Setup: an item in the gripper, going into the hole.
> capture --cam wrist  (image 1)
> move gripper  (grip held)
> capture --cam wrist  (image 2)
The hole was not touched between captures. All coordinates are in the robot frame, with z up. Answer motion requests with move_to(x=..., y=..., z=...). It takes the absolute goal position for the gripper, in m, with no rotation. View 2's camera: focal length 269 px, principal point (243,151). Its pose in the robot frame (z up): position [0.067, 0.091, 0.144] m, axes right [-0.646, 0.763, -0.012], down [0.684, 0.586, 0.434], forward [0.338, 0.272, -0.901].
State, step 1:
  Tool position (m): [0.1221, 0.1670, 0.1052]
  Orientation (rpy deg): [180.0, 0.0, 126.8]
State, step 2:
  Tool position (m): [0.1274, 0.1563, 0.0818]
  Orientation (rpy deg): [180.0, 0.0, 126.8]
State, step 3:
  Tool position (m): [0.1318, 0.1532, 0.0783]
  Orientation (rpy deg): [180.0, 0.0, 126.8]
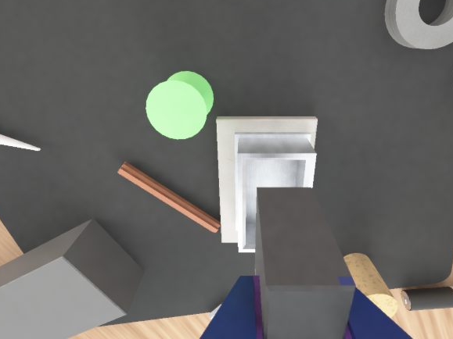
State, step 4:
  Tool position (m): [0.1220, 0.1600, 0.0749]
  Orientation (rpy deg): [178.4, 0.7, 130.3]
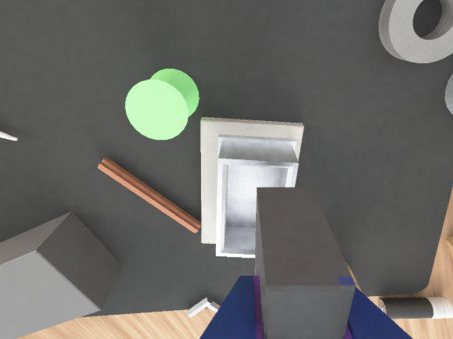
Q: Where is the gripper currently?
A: [0.1220, 0.1600, 0.0749]
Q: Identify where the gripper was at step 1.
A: [0.1221, 0.1670, 0.1052]
